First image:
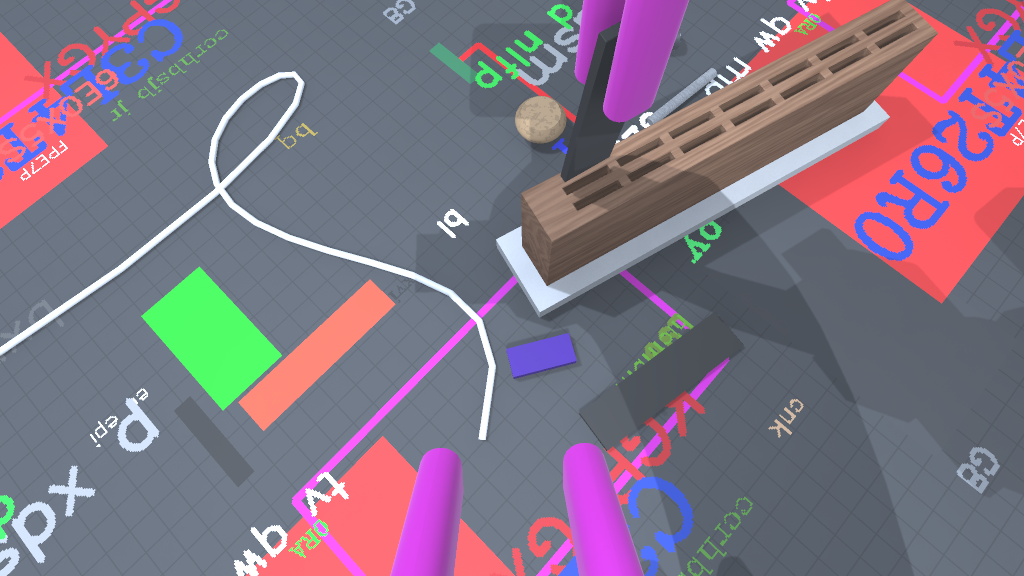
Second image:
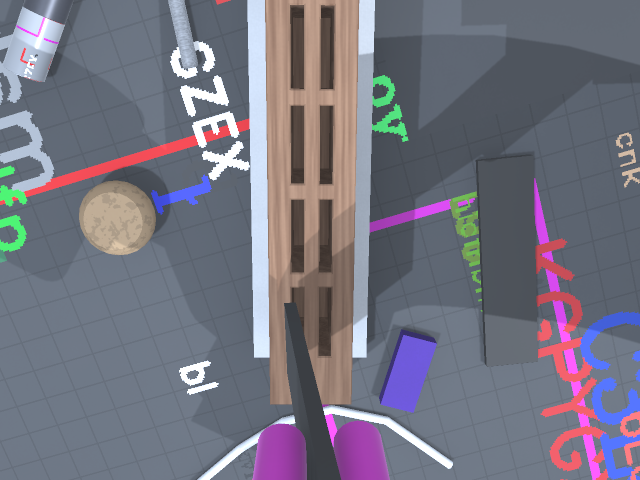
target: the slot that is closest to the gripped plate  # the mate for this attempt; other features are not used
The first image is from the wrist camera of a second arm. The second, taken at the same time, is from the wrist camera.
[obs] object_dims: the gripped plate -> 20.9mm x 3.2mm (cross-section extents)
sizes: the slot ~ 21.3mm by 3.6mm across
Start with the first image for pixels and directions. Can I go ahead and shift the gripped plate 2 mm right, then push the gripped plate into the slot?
Not yet. Swing the gripped plate's back end 4° left and 4° away from the camera, pivoting on its tip. Twist it 2° clockwise, as seen from its back end. Then make that move, and slide it straight in.
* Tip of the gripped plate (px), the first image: (584, 166)
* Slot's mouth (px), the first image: (587, 179)
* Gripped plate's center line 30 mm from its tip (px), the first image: (598, 128)
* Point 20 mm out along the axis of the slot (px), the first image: (593, 153)
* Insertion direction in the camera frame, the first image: [0.02, 0.31, 0.95]
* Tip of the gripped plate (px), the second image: (291, 338)
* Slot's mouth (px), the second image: (297, 322)
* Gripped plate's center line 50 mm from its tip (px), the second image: (310, 430)
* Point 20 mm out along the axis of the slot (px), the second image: (296, 349)
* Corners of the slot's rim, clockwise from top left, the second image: (291, 287), (303, 287), (303, 356), (291, 356)
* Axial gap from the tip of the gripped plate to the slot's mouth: 9 mm
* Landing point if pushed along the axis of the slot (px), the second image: (292, 326)
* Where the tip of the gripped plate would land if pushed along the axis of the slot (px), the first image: (582, 177)
